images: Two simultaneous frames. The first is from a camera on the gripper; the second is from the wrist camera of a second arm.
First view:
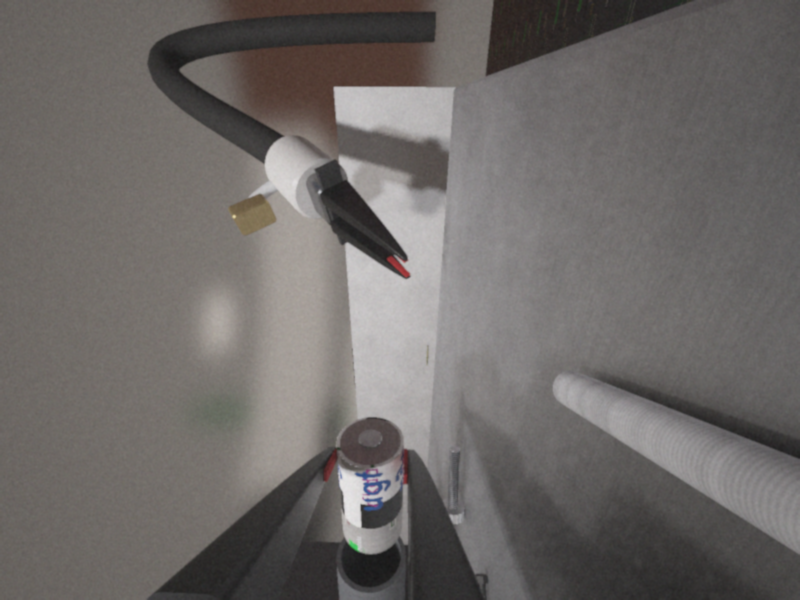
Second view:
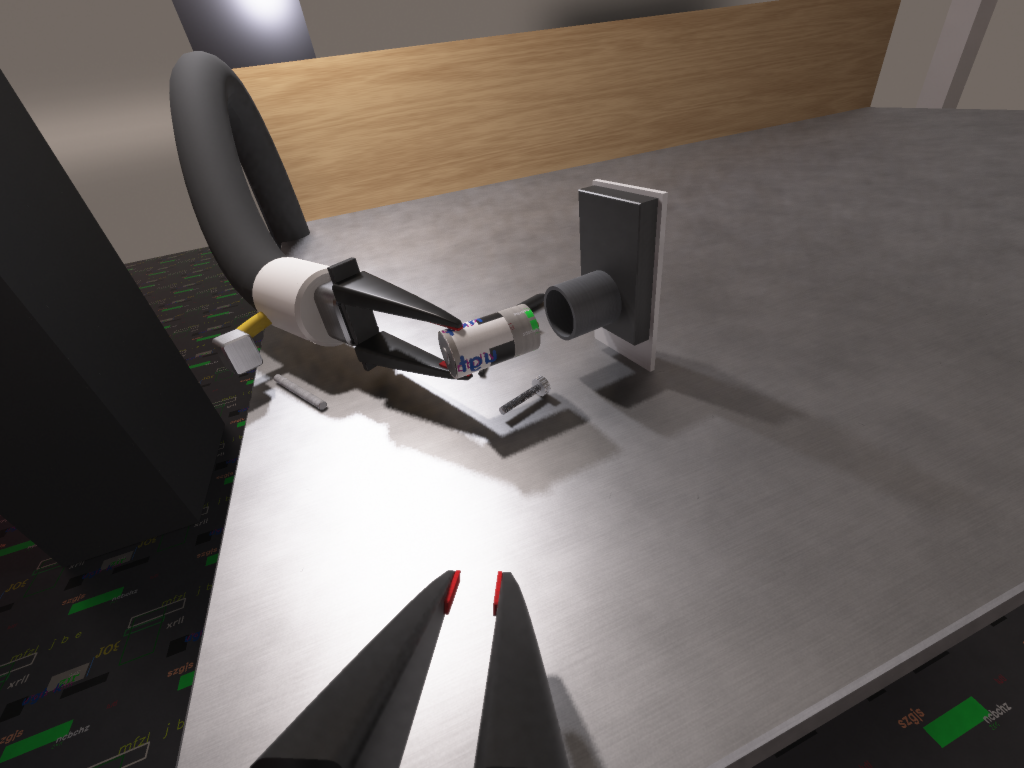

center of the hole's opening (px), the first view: [371, 554]
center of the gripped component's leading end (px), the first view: [372, 523]
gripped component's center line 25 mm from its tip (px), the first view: [371, 491]
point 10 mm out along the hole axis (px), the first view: [371, 542]
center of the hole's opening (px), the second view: [559, 313]
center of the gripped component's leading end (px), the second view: [529, 326]
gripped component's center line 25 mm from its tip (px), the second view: [496, 338]
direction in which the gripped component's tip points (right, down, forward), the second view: [0.89, -0.34, 0.30]
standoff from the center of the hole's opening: 25 mm
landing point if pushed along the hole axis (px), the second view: [559, 315]
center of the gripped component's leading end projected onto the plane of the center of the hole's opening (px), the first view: [373, 553]
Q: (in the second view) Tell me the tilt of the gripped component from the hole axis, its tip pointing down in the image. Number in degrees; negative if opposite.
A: 1
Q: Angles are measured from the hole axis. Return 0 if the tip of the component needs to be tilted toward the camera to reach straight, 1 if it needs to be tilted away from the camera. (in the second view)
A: 1
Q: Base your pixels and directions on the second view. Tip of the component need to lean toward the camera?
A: No
